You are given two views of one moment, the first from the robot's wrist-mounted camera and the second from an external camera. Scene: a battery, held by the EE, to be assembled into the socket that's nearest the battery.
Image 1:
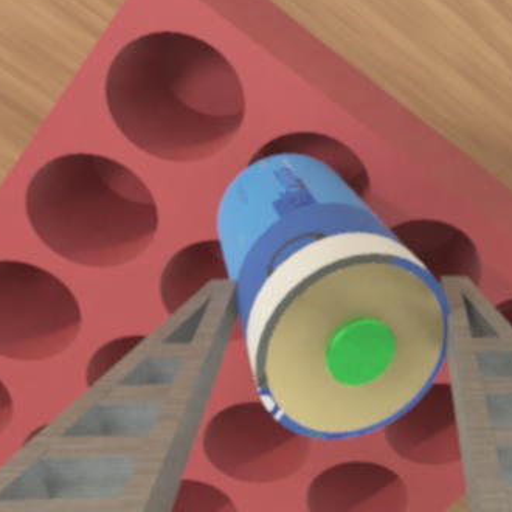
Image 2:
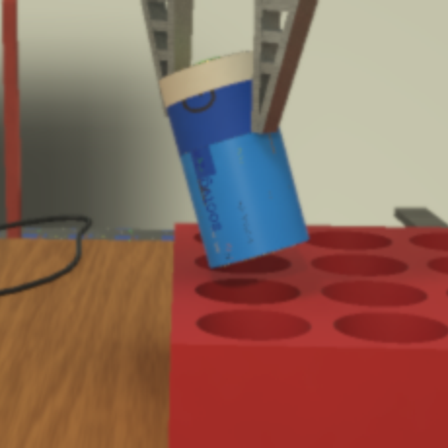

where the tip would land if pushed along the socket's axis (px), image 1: (293, 195)
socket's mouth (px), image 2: (247, 291)
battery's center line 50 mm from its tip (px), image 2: (218, 100)

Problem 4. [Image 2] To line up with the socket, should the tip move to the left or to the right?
left

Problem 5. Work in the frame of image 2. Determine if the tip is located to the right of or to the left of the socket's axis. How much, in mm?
right, 3.4 mm
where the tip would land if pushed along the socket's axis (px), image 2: (258, 292)

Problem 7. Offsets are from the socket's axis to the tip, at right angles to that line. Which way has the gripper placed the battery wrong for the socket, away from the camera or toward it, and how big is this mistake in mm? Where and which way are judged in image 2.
Toward the camera, 2.1 mm.

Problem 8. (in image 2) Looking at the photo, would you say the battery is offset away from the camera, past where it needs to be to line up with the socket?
No
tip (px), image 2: (259, 254)
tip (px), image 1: (286, 217)
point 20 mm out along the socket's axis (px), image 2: (250, 230)

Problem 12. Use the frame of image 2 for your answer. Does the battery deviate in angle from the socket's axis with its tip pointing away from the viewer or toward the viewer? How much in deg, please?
toward, 11 degrees

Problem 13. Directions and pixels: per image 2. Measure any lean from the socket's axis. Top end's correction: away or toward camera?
toward
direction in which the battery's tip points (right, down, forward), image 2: [0.28, 0.95, 0.16]
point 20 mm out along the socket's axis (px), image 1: (297, 227)
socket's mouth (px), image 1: (307, 191)

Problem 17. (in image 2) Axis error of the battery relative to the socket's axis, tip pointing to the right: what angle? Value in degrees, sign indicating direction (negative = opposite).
18

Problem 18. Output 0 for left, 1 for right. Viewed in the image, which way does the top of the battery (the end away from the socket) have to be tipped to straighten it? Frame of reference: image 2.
1

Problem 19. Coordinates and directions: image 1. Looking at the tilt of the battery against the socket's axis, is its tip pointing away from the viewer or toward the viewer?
away

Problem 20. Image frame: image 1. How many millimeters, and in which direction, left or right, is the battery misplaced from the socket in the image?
3.3 mm, left

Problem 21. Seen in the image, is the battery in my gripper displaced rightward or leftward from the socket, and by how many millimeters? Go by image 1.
Leftward, 3.3 mm

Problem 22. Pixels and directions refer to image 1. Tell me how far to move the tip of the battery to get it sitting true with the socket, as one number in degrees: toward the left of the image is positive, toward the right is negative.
-17°

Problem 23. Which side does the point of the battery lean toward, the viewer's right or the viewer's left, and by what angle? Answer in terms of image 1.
The viewer's left, 17°
